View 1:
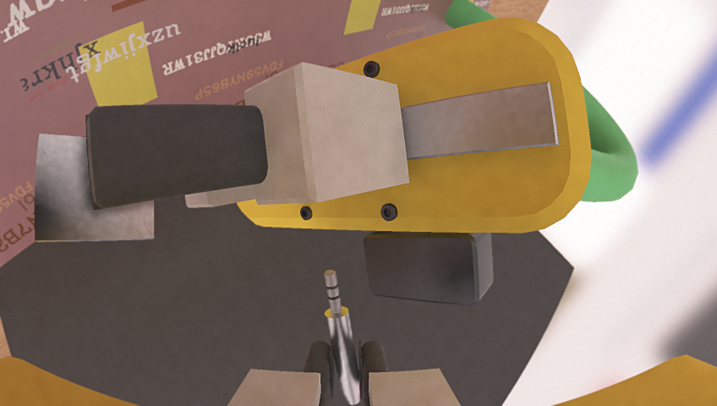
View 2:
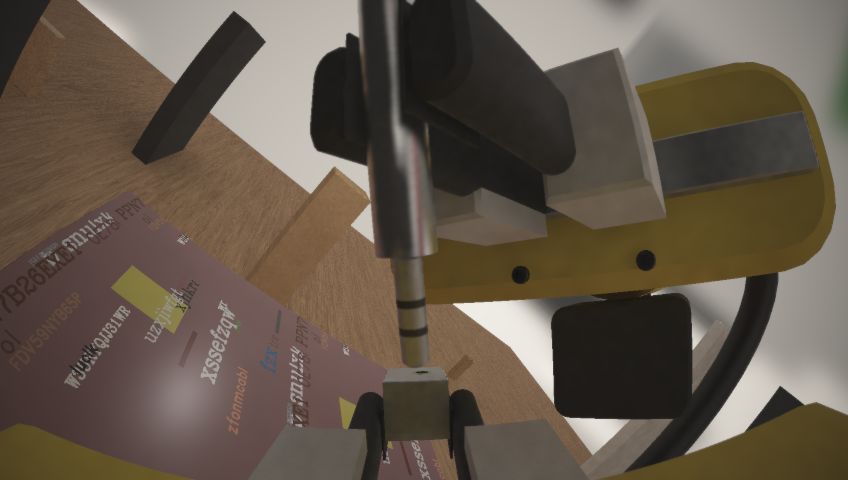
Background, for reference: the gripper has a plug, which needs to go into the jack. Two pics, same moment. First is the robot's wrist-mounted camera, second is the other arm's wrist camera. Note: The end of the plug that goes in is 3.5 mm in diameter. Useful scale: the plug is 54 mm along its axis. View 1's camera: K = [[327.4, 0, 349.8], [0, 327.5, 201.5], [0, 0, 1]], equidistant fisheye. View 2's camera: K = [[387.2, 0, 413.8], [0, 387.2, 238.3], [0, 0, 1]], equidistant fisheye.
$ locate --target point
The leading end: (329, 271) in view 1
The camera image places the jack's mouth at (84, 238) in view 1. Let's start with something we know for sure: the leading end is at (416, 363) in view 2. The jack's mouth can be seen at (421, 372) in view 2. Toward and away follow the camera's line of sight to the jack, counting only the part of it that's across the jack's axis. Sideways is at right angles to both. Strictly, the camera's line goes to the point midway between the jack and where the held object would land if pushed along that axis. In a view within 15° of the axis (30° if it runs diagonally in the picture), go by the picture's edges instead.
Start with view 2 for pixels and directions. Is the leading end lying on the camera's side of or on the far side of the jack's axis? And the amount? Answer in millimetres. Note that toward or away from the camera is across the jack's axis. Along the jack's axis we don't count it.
Camera's side, 65 mm
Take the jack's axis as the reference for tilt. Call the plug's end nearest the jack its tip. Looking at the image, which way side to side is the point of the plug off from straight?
Right
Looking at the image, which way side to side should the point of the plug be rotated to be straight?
Left
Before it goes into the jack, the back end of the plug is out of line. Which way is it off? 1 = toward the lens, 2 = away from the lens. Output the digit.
1
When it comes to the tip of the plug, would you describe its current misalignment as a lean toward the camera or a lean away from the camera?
Away
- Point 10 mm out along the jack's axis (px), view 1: (89, 293)
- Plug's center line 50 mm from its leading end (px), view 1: (352, 393)
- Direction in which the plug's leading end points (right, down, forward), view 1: [-0.14, -0.97, -0.19]
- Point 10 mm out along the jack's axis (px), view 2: (420, 339)
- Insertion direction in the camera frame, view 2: [0.04, 0.99, -0.17]
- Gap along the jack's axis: 13 mm
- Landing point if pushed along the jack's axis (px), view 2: (419, 457)
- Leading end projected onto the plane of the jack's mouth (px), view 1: (328, 228)
